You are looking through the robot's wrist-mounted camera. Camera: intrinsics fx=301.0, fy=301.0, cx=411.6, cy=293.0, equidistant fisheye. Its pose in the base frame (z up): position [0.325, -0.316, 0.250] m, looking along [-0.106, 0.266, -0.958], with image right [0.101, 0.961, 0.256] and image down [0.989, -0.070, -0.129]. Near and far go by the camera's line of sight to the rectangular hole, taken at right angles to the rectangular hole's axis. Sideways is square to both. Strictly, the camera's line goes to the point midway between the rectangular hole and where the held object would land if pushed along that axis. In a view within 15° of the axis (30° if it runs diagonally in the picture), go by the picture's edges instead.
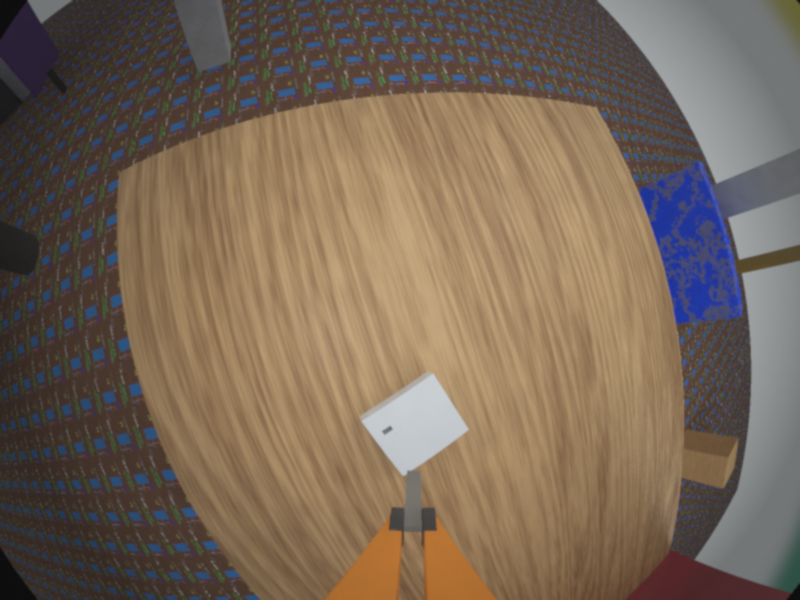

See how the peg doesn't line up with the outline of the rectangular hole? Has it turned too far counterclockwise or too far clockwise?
clockwise
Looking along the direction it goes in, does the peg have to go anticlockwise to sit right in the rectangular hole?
Yes
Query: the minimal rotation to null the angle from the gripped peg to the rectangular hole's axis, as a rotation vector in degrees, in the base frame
[-16, -6, 0]
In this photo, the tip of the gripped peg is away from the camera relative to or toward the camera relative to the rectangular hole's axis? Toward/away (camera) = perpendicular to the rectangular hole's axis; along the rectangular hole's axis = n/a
Away
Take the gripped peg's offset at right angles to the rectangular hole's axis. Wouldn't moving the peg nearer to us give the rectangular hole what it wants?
Yes
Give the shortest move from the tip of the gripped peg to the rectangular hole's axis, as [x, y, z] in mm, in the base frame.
[-10.2, -3.9, 0.0]
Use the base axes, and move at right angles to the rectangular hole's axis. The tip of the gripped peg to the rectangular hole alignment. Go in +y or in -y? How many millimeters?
-y, 3.9 mm
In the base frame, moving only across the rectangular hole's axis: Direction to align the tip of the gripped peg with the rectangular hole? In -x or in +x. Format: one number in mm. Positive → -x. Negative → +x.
10.2
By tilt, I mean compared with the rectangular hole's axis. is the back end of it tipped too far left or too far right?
left
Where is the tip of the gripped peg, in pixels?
(413, 473)
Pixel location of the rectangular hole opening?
(387, 430)
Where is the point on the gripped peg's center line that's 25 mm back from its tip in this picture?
(413, 496)
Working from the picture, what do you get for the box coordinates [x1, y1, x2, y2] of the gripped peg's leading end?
[406, 470, 420, 475]
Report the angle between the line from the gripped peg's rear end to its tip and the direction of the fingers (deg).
0°
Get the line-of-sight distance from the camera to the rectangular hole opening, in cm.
25.1 cm
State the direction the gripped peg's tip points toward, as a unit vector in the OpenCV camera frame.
[0.01, 0.01, 1.00]
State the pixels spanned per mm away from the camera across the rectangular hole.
1.1
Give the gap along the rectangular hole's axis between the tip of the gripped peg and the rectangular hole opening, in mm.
63.0 mm
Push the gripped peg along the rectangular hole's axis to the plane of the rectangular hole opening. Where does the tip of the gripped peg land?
(393, 440)
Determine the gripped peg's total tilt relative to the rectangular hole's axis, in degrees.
17°
